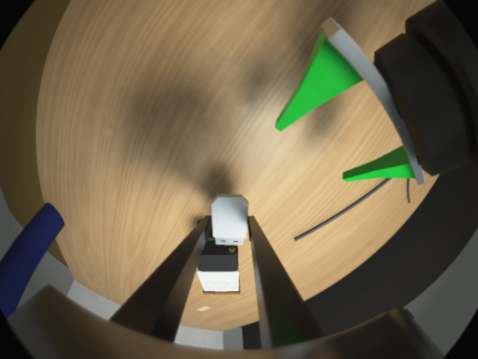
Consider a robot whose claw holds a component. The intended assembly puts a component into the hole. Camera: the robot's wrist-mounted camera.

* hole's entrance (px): (218, 240)
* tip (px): (229, 243)
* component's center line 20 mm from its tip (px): (229, 226)
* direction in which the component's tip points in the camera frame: [-0.04, 0.91, 0.41]
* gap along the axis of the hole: 6.5 mm
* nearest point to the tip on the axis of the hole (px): (217, 235)
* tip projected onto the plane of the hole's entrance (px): (229, 247)
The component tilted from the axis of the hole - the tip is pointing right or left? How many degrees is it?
2° left
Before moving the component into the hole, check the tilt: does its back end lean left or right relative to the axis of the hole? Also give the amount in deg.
2° right
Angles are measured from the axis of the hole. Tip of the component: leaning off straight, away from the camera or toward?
Toward
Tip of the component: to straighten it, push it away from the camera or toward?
Away
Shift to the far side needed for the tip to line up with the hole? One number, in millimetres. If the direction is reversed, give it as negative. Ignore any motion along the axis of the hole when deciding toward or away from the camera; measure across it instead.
10.2
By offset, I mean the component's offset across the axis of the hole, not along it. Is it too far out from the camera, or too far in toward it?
Too far in toward the camera, 10.2 mm.
